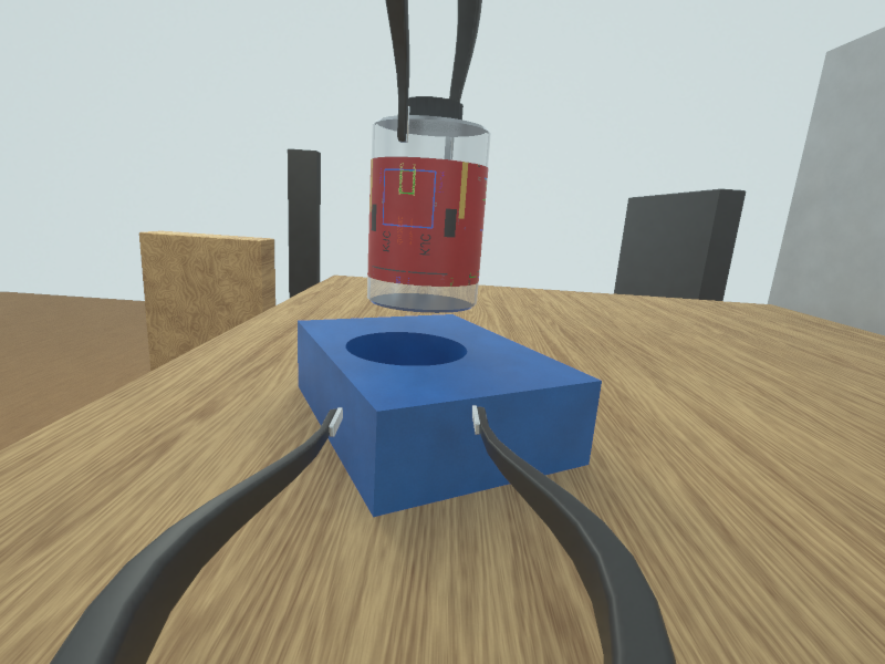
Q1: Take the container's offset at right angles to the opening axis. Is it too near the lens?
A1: No
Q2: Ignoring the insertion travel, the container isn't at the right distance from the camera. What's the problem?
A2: It's too far from the camera.
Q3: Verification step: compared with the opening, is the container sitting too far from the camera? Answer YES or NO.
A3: YES
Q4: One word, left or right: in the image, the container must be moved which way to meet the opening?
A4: left
